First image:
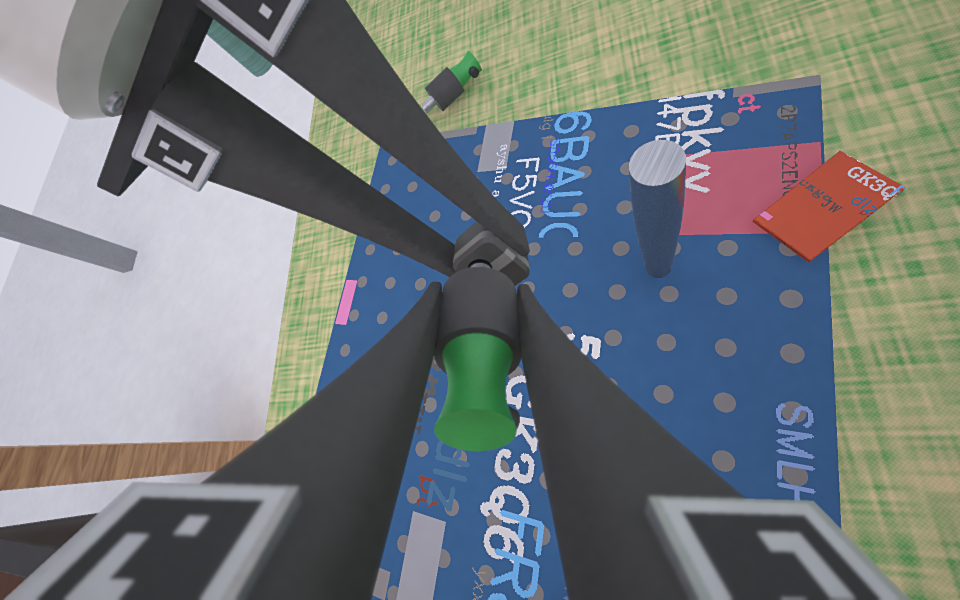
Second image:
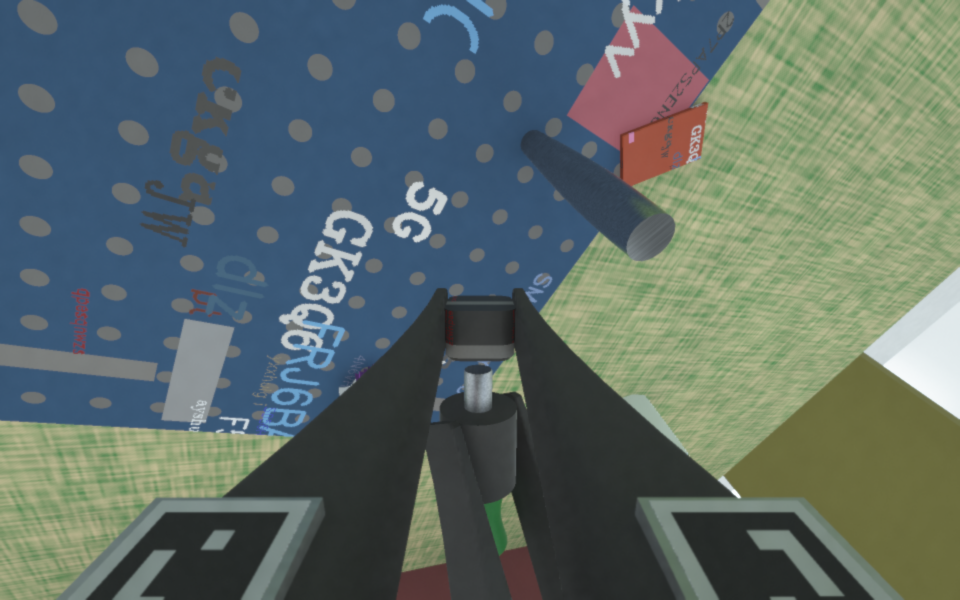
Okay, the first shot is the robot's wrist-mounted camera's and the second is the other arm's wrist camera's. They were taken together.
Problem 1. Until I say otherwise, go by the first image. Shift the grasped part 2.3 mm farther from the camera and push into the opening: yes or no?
Yes. It's already straight, so go ahead.
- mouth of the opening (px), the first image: (480, 269)
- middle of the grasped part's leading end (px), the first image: (480, 272)
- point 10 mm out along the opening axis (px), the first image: (479, 286)
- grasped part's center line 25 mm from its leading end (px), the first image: (478, 320)
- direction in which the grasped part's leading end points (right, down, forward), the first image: [0.02, -0.68, 0.73]
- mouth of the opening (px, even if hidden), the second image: (473, 353)
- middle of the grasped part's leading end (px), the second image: (478, 369)
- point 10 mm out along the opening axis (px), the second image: (473, 381)
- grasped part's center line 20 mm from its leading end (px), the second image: (478, 425)
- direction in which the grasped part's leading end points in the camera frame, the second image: [0.00, -0.98, -0.19]
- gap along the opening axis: 5.0 mm
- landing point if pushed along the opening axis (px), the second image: (478, 354)
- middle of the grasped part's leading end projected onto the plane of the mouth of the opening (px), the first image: (480, 264)
